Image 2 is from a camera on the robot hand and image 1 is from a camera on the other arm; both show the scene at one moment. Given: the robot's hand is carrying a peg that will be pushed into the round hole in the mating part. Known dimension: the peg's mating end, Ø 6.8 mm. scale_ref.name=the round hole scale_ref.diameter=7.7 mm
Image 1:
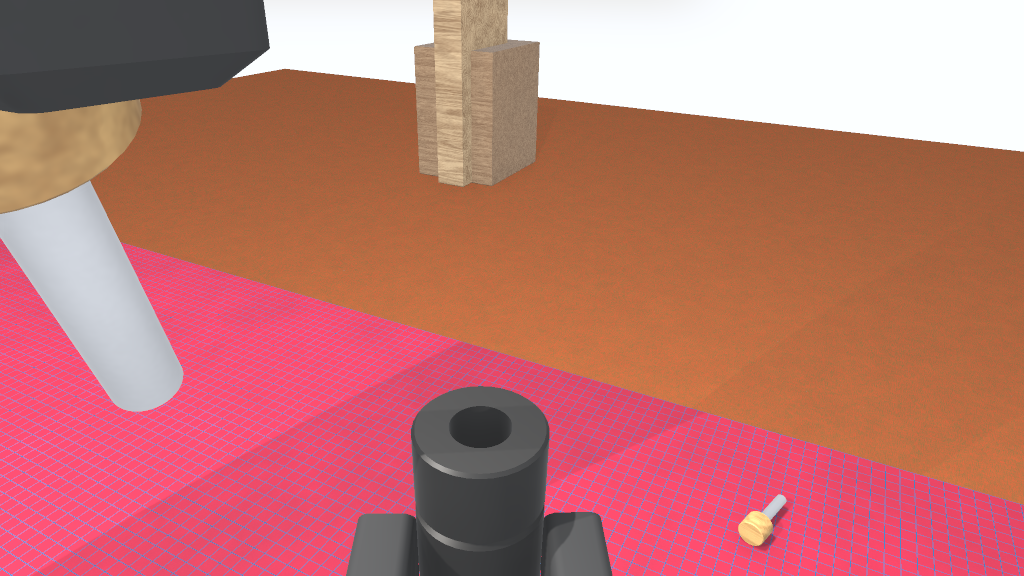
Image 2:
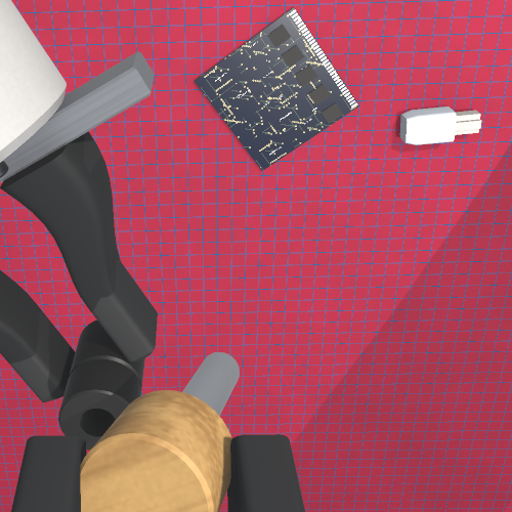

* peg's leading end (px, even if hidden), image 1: (149, 386)
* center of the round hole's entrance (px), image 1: (480, 426)
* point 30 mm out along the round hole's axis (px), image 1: (481, 188)
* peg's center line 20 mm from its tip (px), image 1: (69, 249)
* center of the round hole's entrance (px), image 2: (97, 422)
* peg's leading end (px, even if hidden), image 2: (221, 368)
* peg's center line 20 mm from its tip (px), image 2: (194, 415)
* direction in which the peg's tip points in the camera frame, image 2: [0.28, -0.14, 0.95]
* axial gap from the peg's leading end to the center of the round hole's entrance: 11.6 mm
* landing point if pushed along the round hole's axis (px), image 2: (219, 331)
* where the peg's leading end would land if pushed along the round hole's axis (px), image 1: (174, 472)
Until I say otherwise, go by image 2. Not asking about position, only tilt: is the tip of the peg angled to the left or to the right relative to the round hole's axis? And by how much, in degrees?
right, 15°
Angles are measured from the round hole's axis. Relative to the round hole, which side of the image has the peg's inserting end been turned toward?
Right
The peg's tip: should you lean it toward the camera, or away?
toward
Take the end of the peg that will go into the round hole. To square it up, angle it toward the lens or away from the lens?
Toward the lens
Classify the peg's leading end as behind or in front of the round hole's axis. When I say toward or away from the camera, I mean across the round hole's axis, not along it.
in front
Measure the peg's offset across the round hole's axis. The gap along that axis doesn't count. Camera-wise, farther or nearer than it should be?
Nearer
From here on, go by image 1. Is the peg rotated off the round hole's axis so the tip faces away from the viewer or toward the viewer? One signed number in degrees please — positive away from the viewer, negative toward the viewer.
22
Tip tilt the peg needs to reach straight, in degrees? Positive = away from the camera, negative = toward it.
-22°
